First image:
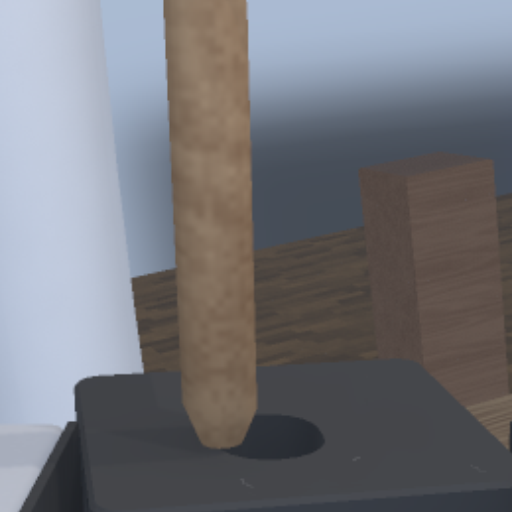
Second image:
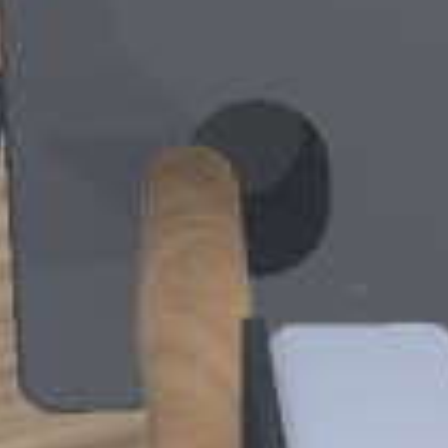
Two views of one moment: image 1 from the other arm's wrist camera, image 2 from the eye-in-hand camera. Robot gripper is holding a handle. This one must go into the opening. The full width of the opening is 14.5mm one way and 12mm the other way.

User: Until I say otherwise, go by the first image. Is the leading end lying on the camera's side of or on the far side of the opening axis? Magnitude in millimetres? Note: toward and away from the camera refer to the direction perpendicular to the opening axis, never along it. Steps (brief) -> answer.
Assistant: Leading end at (220, 438), opening at (267, 435)
Gap along the axis ≈ 0.2 mm
Pushed straight in, it lands at (220, 440)
Its miss has a component of 3.6 px towards the camera
Scale that way ≈ 3.17 px/mm
Offset = 3.6 / 3.17 = 1.1 mm
Answer: camera's side, 1.1 mm
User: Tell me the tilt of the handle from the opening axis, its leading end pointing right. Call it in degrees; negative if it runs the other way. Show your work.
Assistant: Leading end at (220, 438)
30 mm back along its center line: (210, 159)
If it were straight, that would be at (215, 158)
The difference has a component of 4.8 px left
At about 10.0 px/mm, that's 4.8 / 10.0 = 0.5 mm
Its tail end leans asin(0.5 / 30) = 1° that way, so its leading end points right
Answer: 1
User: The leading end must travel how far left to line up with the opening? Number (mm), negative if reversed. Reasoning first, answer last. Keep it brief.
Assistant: Leading end at (220, 438), opening at (267, 435)
Gap along the axis ≈ 0.2 mm
Pushed straight in, it lands at (220, 440)
Its miss has a component of 47.2 px left
Scale that way ≈ 9.15 px/mm
Offset = 47.2 / 9.15 = 5.2 mm
Answer: -5.2
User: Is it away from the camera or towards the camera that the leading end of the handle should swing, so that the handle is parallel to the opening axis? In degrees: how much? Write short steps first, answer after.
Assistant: If it were straight, the handle would be seen about 70° from end-on
It's seen about 68° from end-on
Its tail end leans 70 - 68 = 2° towards the camera, so its leading end points away from the camera
Answer: towards, 2°
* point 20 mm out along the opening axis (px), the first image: (266, 256)
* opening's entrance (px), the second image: (256, 189)
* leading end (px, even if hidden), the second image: (190, 196)
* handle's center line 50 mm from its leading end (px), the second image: (197, 368)
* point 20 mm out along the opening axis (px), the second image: (269, 241)
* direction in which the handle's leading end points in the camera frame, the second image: [0.04, -0.25, 0.97]
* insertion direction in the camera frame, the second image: [0.02, -0.23, 0.97]
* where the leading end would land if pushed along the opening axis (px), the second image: (190, 196)
